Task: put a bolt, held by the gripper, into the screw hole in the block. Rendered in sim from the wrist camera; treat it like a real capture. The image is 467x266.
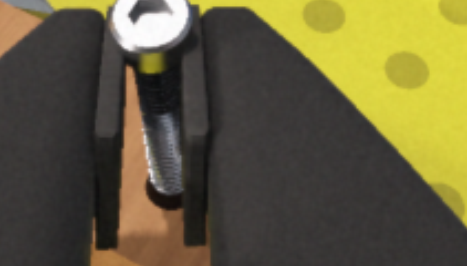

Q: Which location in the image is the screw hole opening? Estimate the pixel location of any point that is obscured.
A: [172, 185]
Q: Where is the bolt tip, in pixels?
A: [172, 175]
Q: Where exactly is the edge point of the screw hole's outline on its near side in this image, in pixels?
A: [171, 210]
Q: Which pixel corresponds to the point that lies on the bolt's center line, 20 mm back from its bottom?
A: [163, 107]
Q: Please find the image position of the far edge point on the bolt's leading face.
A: [172, 155]
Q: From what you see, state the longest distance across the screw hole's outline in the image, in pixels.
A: 54 px
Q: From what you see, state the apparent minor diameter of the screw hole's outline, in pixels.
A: 48 px
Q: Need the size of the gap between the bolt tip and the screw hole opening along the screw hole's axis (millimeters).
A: 1.5 mm
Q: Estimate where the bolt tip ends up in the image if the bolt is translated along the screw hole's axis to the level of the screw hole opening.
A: [172, 180]
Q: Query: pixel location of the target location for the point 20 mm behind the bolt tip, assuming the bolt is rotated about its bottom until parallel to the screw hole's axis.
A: [175, 91]
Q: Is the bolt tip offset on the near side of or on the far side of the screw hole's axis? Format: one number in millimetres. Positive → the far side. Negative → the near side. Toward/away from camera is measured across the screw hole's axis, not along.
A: 0.8
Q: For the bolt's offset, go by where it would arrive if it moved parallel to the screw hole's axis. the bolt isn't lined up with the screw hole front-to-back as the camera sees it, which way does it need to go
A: forward, toward the camera
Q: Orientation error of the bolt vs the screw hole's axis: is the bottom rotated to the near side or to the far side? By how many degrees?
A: far side, 7°
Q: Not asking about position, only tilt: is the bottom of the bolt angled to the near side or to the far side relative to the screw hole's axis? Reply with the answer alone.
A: far side
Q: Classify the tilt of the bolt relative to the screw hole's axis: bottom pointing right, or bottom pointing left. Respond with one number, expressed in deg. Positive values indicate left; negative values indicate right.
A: -4
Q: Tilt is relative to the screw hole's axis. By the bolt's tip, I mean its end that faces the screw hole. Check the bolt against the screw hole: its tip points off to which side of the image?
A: Right
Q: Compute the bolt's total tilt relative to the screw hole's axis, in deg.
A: 8°
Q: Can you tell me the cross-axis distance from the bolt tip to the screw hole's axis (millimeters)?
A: 0.8 mm
